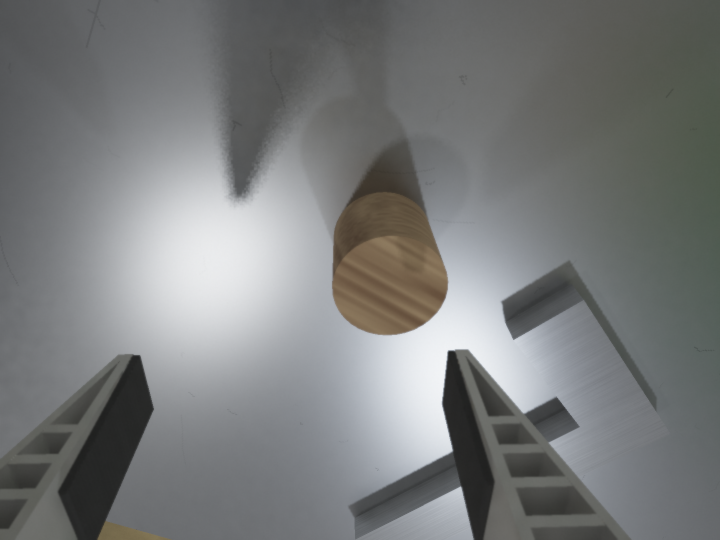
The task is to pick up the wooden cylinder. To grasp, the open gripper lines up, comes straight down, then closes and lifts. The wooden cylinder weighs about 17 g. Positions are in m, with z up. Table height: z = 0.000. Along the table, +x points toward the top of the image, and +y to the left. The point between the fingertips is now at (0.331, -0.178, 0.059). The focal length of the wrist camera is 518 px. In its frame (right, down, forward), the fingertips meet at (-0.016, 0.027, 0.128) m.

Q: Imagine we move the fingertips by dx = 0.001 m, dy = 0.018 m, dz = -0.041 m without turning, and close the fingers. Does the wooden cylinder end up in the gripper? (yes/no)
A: no
